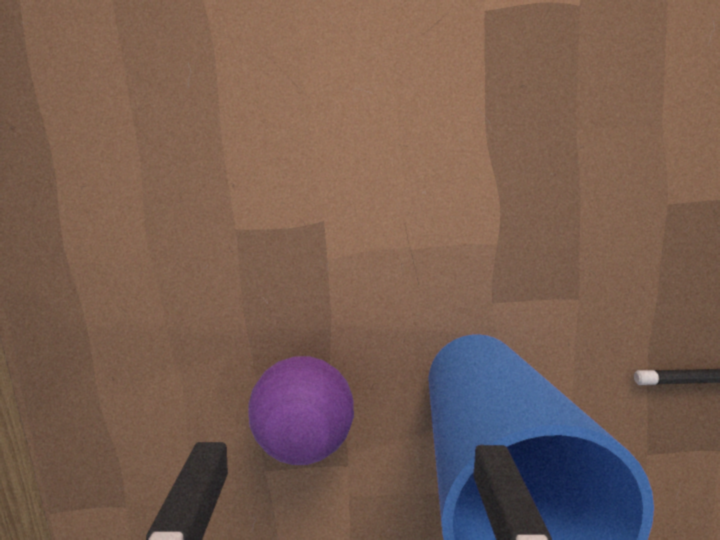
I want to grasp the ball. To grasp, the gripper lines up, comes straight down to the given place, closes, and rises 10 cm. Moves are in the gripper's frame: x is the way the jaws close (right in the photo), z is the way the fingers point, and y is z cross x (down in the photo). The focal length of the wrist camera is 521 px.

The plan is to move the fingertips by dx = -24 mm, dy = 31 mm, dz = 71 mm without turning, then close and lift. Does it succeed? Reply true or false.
false

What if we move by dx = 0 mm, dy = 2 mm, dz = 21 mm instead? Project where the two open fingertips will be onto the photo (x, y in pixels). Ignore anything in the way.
(242, 427) and (459, 429)

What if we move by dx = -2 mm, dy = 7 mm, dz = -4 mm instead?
(219, 488) and (470, 490)

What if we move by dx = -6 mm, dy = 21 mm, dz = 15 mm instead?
(221, 488) and (440, 490)

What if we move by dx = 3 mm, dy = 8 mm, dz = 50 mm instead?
(266, 403) and (452, 405)

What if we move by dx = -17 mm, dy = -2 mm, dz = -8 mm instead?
(159, 468) and (419, 471)

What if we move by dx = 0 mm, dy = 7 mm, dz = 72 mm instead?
(268, 375) and (436, 377)
